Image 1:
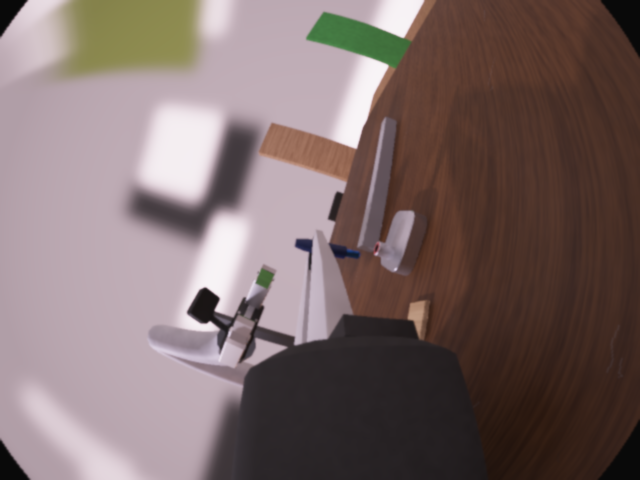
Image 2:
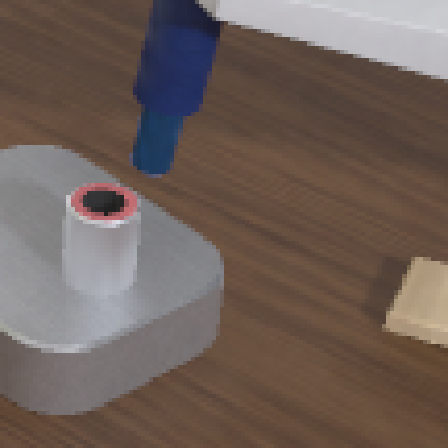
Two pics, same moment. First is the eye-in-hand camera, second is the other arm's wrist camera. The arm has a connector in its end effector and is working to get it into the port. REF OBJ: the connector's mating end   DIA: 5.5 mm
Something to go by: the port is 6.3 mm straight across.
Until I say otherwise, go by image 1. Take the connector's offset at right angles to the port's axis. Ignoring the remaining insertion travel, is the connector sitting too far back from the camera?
Yes.

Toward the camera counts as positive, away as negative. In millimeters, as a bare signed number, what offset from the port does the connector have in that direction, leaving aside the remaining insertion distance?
-1.2

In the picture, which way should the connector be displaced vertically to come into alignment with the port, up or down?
Up

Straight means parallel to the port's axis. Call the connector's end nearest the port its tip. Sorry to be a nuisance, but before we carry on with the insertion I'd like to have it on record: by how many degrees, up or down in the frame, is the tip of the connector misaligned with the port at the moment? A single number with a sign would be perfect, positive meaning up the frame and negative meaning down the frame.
+6°

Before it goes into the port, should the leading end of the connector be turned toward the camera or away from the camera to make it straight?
toward

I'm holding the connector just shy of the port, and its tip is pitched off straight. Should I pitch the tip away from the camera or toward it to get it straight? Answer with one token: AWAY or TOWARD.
TOWARD
